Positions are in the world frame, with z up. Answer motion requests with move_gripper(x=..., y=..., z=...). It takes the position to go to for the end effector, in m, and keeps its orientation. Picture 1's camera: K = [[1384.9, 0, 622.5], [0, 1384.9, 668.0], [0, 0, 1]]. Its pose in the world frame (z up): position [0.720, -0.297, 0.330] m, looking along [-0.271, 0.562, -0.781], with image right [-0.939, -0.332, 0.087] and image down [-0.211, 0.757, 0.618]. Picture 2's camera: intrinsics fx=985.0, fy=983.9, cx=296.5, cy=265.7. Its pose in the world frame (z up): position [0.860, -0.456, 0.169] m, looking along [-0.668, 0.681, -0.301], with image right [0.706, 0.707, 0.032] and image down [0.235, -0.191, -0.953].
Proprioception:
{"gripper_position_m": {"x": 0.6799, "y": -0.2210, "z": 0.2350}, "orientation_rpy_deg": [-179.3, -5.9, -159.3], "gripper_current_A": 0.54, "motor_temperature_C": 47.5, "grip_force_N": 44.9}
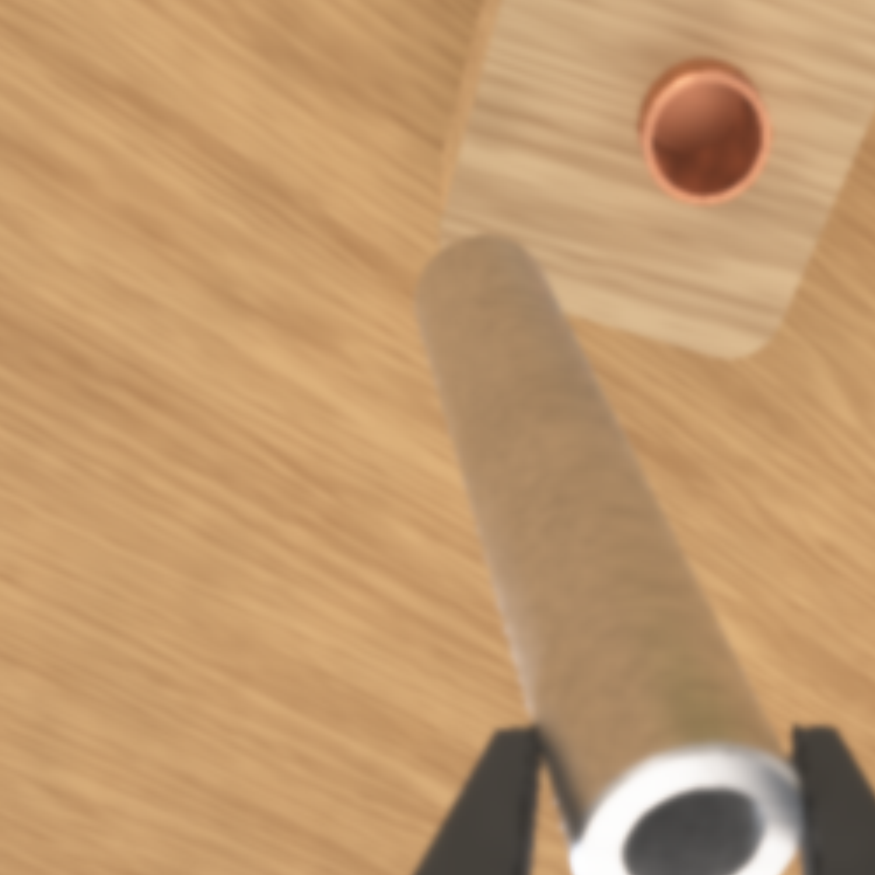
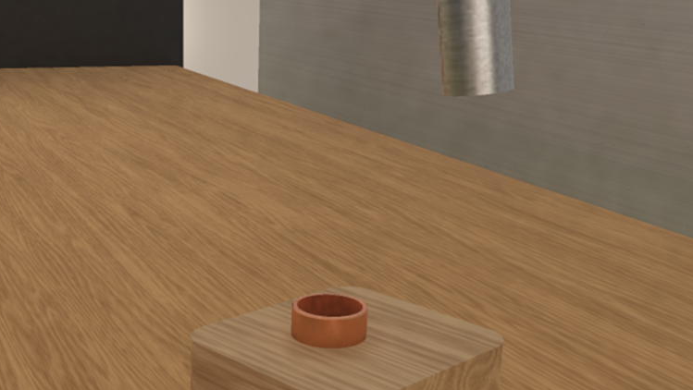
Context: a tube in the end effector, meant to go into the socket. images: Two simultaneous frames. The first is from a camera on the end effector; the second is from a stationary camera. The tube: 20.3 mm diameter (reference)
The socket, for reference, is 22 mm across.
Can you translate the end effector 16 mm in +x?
move_gripper(x=0.6959, y=-0.2210, z=0.2350)
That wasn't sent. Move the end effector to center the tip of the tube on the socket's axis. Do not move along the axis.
move_gripper(x=0.6381, y=-0.2347, z=0.2350)
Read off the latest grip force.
44.9 N
